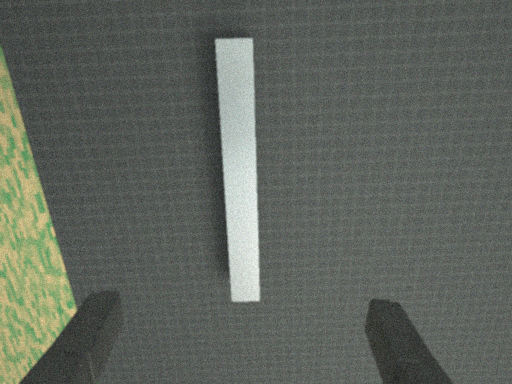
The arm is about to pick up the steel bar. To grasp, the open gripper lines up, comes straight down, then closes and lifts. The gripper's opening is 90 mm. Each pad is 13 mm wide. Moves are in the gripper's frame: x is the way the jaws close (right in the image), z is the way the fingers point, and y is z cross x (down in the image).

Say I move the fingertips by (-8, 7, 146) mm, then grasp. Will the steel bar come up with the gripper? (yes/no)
yes

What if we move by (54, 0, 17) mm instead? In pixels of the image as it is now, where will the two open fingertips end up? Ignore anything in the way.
(268, 282) and (484, 289)

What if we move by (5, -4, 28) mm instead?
(154, 256) and (362, 263)

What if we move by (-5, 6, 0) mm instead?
(110, 320) and (350, 327)

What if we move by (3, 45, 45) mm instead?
(163, 317) and (335, 323)

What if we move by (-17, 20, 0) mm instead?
(83, 346) and (315, 353)

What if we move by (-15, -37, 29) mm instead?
(99, 182) and (325, 190)

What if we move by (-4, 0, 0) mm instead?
(112, 307) and (357, 314)
